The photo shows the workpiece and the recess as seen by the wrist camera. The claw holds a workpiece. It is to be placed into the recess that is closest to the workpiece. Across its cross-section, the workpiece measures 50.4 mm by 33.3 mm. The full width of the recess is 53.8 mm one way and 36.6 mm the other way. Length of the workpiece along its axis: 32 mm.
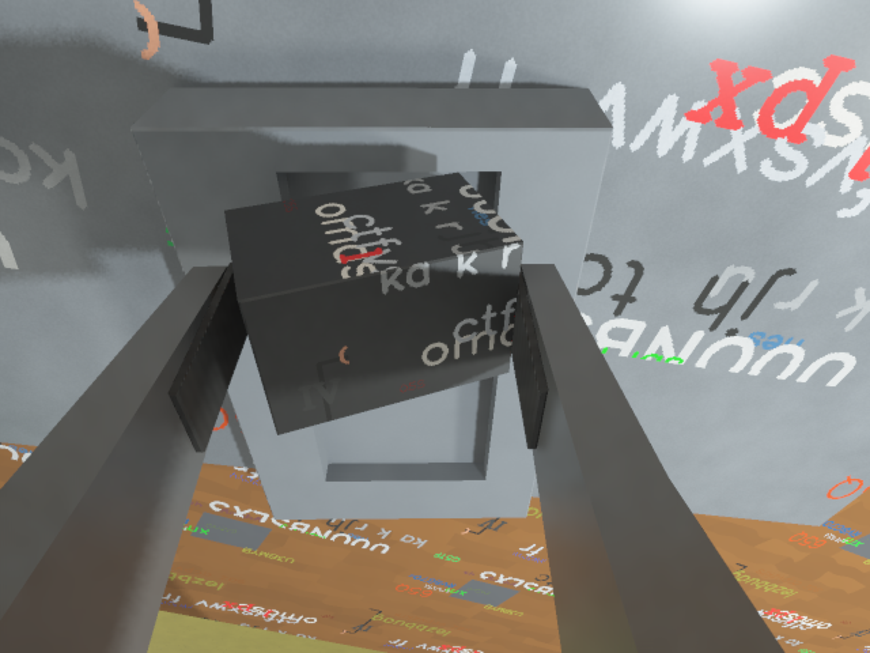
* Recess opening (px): (392, 237)
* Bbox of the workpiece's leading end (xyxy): [224, 171, 457, 335]
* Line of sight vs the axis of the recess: 33°
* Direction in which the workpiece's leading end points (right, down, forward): [-0.34, -0.60, 0.72]
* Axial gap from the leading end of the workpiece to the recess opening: 16 mm
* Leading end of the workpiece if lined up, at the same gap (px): (389, 274)
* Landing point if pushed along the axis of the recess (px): (361, 219)
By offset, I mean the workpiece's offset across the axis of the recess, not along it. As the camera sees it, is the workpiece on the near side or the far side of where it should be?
the near side
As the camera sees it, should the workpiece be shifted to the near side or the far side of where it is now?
the far side
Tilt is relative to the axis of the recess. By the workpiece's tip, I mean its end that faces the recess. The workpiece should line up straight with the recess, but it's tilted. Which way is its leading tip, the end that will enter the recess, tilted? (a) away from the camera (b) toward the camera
a
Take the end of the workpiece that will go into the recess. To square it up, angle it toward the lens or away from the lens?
Toward the lens
